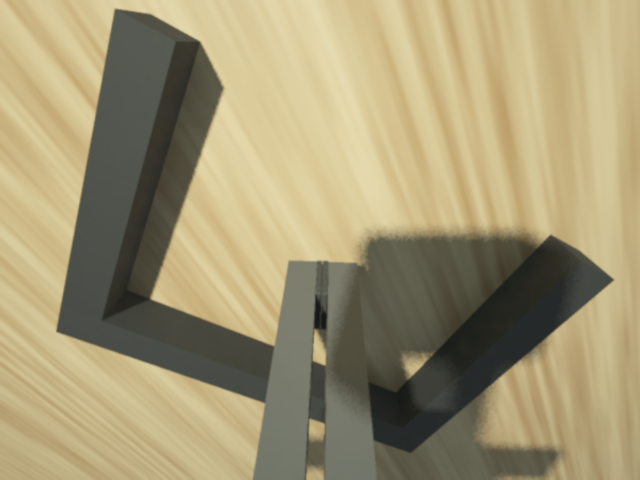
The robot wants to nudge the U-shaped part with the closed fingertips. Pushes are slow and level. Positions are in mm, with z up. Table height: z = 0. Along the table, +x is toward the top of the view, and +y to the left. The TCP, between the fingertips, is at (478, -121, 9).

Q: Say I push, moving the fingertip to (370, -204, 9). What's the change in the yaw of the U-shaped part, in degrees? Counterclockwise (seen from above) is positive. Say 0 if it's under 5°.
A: -11

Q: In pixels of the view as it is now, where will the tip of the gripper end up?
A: (485, 454)

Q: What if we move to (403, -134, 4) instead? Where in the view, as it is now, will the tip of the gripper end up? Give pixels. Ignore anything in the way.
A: (350, 400)
